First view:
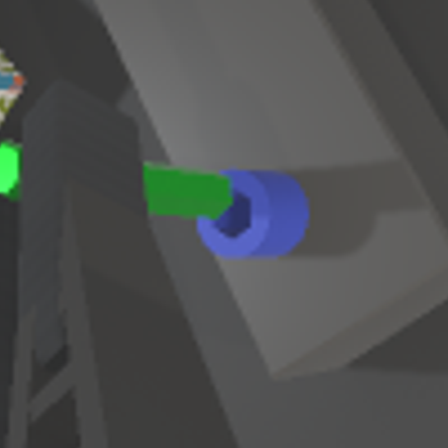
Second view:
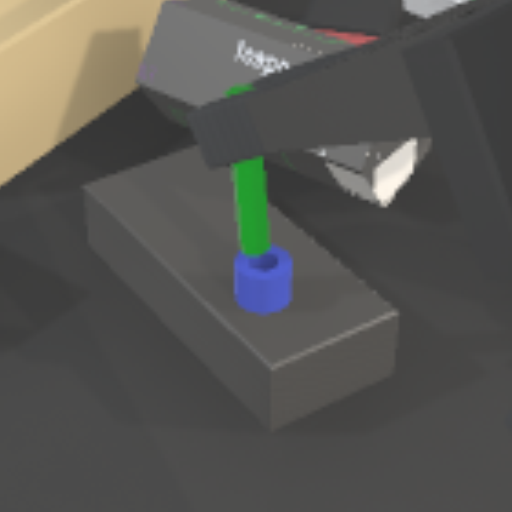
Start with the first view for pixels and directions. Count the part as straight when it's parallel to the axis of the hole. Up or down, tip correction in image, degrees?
Up 3°
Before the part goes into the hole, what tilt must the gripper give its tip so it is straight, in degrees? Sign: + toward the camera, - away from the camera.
-4°
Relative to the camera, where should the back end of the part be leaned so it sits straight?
Toward the camera
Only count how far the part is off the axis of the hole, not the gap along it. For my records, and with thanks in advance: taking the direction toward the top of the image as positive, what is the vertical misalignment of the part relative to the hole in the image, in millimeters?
+2.2 mm
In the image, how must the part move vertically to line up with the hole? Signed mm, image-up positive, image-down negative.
-2.2 mm
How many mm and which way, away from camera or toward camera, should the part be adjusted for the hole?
1.6 mm toward the camera.
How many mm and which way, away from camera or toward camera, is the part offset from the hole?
1.6 mm away from the camera.
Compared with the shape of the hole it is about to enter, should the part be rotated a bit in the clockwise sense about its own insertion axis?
Yes
